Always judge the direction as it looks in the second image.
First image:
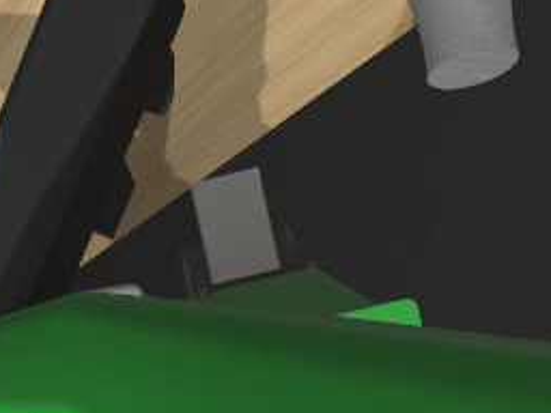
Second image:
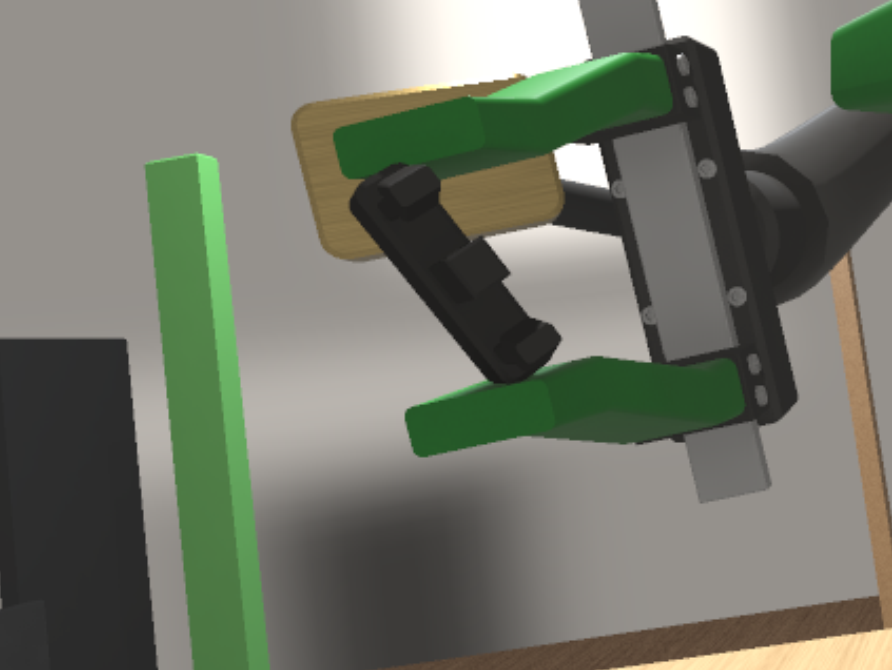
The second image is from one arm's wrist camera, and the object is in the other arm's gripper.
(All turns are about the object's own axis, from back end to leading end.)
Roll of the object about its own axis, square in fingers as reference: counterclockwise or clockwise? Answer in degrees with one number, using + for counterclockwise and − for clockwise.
23.2
